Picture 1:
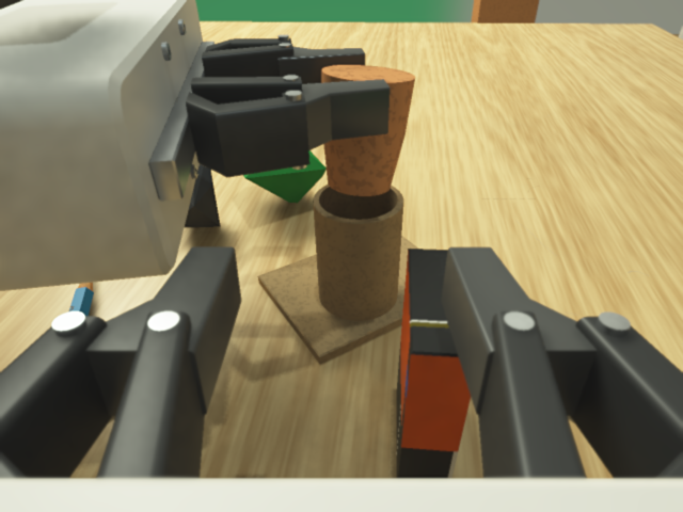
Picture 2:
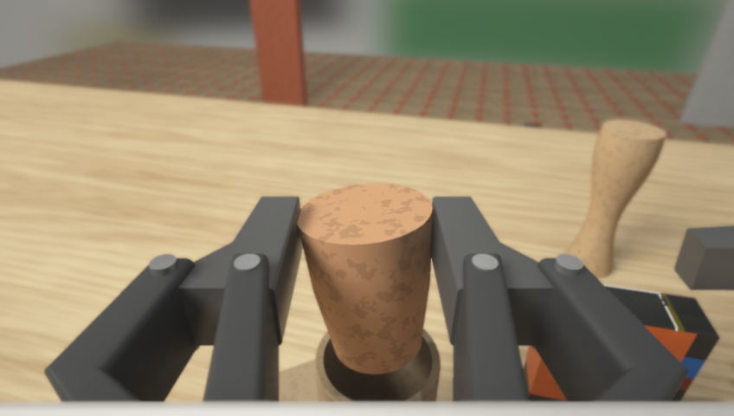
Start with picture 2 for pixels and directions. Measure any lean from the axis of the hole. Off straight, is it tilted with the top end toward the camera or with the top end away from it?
Top away
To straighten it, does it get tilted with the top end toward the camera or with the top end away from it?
Top toward
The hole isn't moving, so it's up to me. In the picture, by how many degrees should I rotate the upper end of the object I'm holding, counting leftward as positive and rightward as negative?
-5°
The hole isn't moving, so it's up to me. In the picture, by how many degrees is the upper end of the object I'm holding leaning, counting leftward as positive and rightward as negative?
5°
